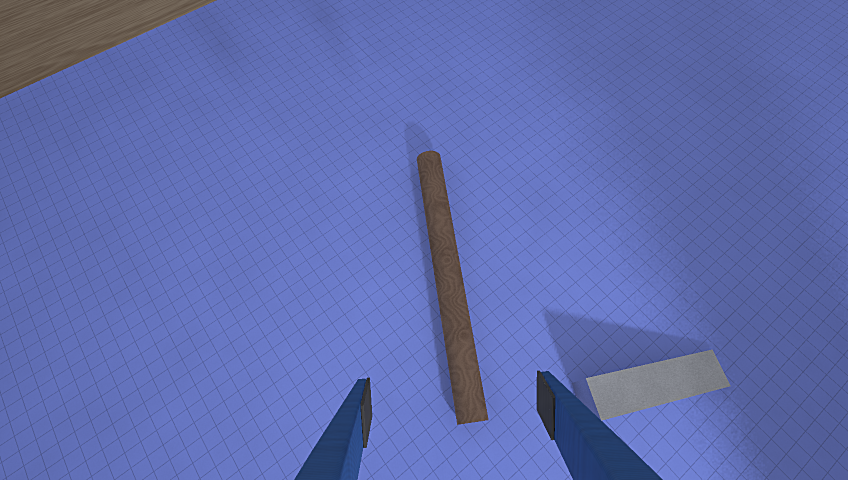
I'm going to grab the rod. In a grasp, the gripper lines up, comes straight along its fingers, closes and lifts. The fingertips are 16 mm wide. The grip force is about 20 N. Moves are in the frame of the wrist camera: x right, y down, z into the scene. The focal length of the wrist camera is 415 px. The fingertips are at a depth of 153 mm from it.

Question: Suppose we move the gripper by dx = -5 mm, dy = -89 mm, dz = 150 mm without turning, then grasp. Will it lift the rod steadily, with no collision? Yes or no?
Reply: No

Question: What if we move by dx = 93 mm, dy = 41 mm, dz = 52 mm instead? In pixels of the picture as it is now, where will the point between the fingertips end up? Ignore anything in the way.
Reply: (634, 438)

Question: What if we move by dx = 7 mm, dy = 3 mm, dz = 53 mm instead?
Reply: (459, 359)
